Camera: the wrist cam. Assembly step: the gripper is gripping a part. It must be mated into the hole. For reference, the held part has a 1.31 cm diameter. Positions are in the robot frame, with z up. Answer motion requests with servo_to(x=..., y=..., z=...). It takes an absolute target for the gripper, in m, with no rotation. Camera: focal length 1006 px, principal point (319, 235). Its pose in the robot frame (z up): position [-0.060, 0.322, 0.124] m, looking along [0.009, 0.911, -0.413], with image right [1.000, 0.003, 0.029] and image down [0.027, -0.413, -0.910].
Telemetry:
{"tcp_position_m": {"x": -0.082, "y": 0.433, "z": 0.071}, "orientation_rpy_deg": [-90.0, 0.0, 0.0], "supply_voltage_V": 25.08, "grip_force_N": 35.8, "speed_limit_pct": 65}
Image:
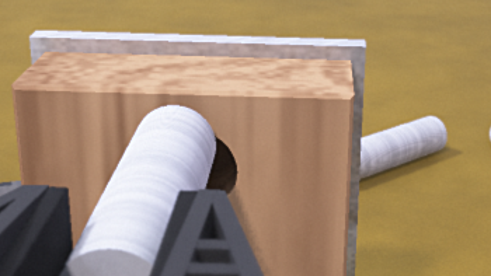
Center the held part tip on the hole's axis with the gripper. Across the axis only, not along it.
servo_to(x=-0.079, y=0.433, z=0.065)
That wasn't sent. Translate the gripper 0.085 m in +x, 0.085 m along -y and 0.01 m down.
servo_to(x=0.003, y=0.348, z=0.061)
